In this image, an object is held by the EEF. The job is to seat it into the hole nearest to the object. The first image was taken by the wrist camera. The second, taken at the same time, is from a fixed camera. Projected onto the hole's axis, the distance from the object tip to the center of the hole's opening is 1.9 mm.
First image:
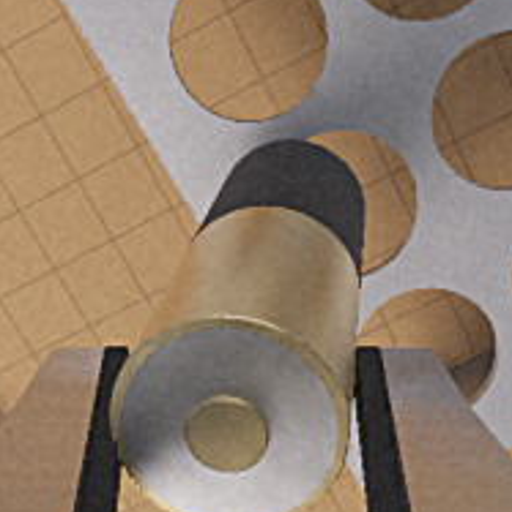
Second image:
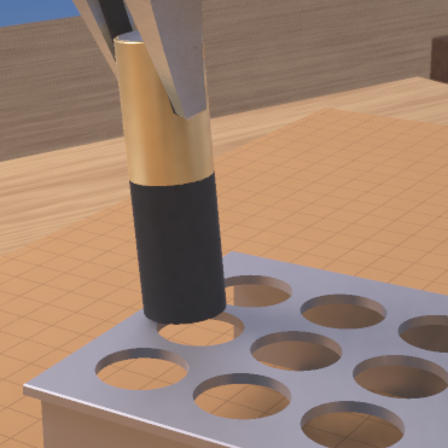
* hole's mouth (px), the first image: (342, 207)
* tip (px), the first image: (291, 212)
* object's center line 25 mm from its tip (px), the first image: (275, 267)
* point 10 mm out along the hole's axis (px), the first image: (345, 223)
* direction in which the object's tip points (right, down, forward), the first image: [0.12, -0.43, 0.89]
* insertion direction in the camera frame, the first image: [0.04, -0.39, 0.92]
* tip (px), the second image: (185, 309)
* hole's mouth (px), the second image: (200, 326)
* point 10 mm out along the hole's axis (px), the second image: (199, 289)
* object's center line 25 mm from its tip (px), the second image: (175, 215)
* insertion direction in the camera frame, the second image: [0.02, 0.94, 0.34]
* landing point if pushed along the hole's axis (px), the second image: (185, 316)
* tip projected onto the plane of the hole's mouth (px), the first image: (291, 209)
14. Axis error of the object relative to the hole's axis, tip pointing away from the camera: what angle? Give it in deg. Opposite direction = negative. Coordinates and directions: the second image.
-3
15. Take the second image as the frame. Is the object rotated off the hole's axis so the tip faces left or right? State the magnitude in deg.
5° right
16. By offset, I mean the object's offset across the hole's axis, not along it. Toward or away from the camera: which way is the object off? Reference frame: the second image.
Away from the camera
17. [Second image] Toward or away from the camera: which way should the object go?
Toward the camera
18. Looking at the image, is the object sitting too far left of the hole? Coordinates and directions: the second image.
Yes
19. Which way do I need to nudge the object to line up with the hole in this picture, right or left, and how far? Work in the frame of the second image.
Right, 4 mm
